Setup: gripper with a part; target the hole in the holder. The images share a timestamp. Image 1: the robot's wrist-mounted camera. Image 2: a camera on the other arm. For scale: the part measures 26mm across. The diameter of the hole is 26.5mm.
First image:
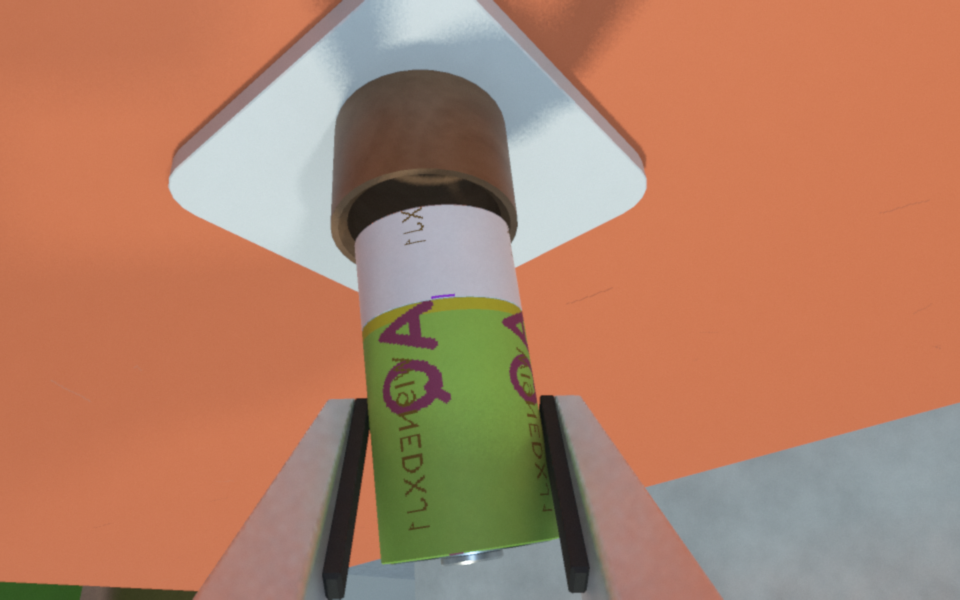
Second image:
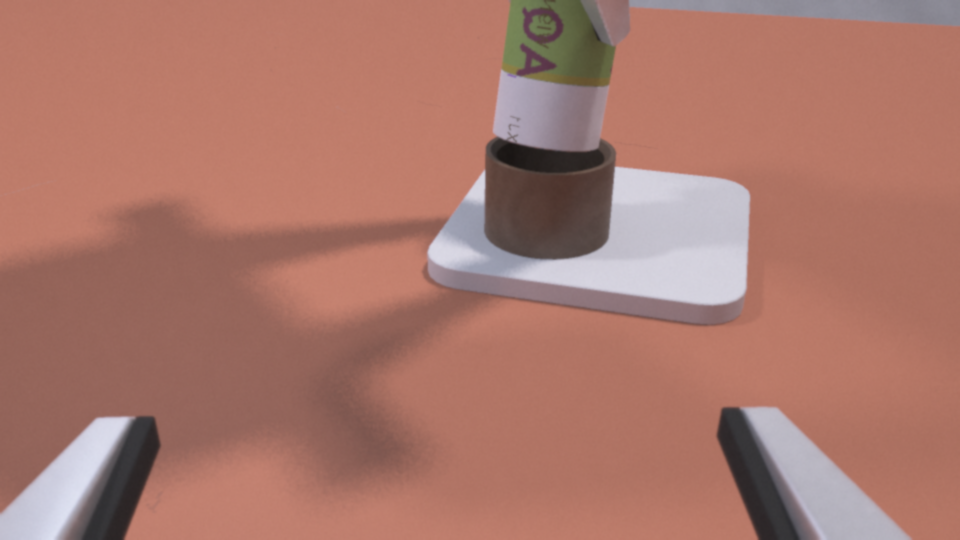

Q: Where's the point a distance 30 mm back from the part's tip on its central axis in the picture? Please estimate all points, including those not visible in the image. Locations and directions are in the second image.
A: (565, 12)
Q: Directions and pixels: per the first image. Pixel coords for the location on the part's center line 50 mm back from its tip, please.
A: (471, 552)
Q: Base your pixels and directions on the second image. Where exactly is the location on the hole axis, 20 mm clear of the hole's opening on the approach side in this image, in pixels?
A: (554, 69)
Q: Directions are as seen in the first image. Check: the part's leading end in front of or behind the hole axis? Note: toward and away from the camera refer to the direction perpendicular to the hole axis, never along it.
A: in front
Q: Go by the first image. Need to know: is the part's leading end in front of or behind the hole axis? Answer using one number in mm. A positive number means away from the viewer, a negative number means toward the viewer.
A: -0.9
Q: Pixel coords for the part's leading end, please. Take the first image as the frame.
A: (432, 240)
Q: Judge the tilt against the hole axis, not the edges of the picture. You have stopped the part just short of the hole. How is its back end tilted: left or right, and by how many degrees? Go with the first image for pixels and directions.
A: Right, 4°
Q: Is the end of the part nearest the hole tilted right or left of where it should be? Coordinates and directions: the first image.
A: left
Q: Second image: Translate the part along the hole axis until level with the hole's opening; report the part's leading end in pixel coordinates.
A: (545, 149)
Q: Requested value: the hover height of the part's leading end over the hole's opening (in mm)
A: 2.5 mm
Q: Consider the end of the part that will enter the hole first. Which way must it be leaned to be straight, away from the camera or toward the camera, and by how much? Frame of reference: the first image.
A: Away from the camera, 11°
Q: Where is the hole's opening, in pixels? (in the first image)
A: (425, 231)
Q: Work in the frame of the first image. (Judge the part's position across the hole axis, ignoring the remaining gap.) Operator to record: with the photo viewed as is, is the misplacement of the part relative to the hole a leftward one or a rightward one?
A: Rightward
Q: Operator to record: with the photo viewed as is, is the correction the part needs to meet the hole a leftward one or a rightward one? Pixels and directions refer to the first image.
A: Leftward
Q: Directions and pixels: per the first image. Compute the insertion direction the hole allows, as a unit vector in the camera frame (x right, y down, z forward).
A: [-0.08, -0.86, 0.51]
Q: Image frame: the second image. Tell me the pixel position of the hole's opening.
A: (550, 150)
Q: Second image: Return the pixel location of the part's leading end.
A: (545, 139)
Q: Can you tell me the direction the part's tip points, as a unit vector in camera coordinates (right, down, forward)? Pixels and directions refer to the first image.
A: [-0.14, -0.93, 0.33]
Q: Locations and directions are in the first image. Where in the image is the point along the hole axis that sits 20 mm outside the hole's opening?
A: (430, 334)
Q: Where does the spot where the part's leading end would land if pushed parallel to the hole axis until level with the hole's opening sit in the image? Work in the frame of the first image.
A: (431, 228)
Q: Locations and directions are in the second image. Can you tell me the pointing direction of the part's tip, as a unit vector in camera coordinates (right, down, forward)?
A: [-0.13, 0.93, 0.34]
